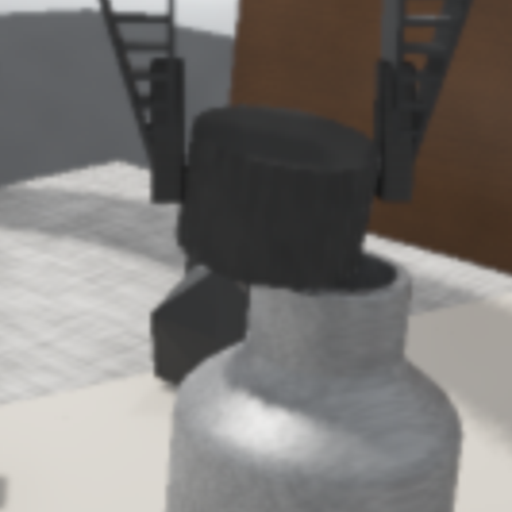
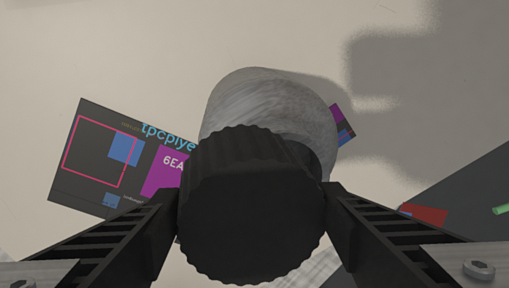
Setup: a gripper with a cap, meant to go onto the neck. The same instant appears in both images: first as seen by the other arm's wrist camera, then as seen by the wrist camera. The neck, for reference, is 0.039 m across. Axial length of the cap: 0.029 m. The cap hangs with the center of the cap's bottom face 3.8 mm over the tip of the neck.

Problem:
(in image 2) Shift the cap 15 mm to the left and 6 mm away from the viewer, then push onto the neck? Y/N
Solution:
No. That move goes the wrong way. Swing the cap's tail end 3 degrees to the left and 6 degrees toward the viewer, pivoting on its leading end. Shift the cap 15 mm to the right and 6 mm away from the viewer. Then push it straight on.
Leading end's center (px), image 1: (267, 247)
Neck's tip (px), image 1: (333, 267)
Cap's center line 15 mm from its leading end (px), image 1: (278, 189)
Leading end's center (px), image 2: (242, 180)
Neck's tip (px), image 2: (282, 178)
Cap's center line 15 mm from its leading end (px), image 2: (248, 202)
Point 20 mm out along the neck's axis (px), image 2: (293, 201)
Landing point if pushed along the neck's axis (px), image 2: (241, 176)
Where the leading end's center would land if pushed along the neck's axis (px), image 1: (266, 262)
